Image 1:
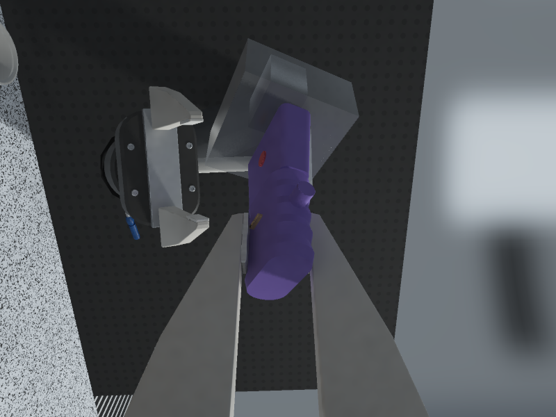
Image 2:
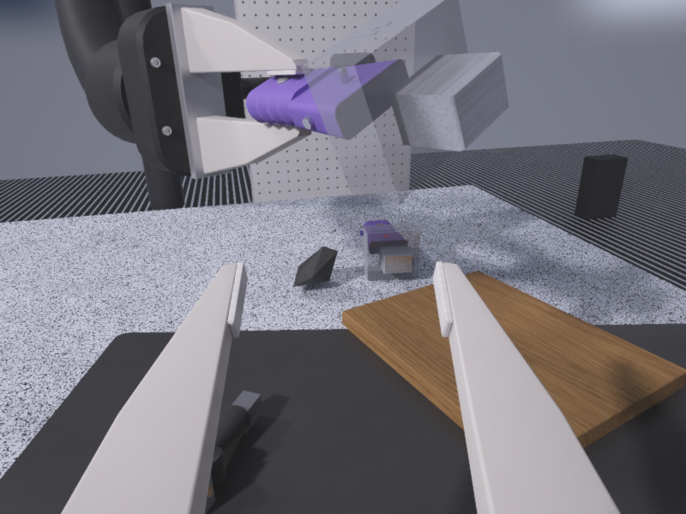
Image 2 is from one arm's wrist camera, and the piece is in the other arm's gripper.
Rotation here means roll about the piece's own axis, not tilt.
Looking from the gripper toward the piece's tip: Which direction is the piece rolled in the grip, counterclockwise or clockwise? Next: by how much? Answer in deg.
Clockwise, 24 deg
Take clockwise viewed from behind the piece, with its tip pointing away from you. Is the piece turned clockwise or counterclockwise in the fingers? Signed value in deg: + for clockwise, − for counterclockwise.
24
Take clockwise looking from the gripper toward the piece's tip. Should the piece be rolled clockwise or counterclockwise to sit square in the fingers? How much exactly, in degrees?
Counterclockwise, 24 deg
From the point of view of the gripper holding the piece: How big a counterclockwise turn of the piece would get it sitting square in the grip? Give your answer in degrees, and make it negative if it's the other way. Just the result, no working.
24
